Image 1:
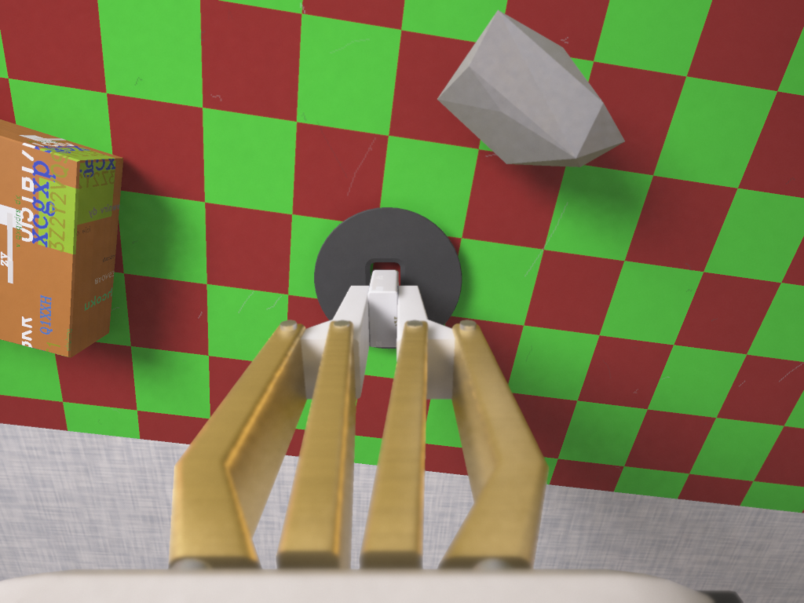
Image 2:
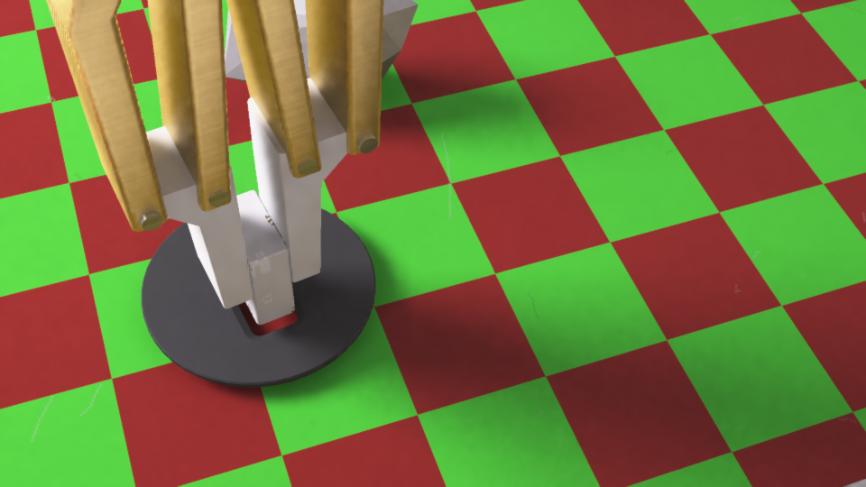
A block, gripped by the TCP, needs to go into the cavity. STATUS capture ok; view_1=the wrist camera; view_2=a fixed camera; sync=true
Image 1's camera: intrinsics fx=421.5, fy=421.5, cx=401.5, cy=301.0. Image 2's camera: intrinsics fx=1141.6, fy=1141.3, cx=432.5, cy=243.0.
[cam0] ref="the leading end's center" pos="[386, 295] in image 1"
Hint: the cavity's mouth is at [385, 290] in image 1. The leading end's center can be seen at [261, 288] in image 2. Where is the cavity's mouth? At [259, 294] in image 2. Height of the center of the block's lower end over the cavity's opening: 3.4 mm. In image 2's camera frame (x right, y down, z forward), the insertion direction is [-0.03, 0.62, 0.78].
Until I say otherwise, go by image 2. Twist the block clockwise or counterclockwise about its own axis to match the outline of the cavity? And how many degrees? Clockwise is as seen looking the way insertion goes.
0°

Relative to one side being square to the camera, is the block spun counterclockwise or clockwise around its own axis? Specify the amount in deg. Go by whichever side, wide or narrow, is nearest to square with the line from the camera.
counterclockwise, 16°

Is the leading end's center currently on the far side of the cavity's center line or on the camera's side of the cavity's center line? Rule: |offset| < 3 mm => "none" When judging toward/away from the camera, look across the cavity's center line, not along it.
none

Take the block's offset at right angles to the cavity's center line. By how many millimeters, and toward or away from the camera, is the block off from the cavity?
1 mm toward the camera.
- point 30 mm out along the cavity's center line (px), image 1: [382, 317]
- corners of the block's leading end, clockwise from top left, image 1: [373, 270], [397, 270], [397, 318], [374, 318]
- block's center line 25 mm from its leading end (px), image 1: [383, 318]
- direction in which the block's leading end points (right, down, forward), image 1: [0.00, -0.36, 0.93]
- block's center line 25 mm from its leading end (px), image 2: [252, 228]
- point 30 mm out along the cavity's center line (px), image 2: [249, 222]
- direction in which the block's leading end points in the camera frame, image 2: [-0.03, 0.62, 0.78]
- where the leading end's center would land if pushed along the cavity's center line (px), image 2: [262, 296]
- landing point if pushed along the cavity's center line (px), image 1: [386, 292]
